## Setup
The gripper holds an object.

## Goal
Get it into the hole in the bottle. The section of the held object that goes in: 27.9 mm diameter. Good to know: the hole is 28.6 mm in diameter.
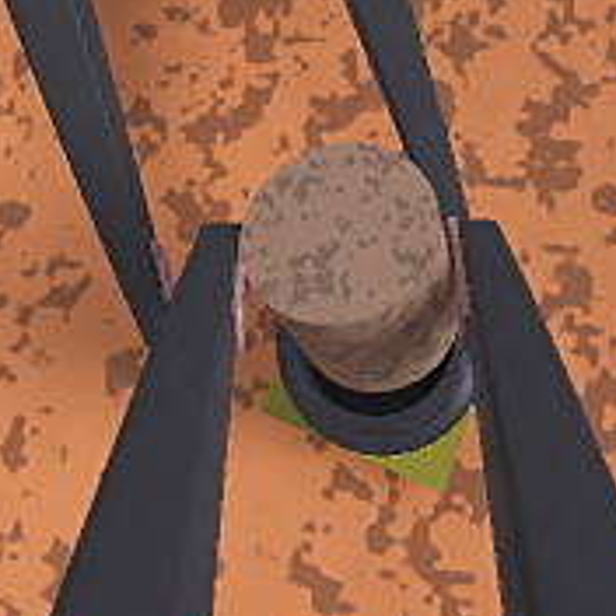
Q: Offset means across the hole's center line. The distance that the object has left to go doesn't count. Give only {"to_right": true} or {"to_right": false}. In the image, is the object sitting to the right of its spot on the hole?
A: {"to_right": true}
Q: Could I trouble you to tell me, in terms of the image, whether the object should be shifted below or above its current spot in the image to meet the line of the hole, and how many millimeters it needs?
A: Below, 1.1 mm
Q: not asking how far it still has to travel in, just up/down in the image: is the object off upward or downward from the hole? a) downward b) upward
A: b
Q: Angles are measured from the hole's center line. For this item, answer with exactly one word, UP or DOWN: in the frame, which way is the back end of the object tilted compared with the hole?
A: UP
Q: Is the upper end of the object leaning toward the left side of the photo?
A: Yes
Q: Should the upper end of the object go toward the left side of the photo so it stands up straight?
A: No
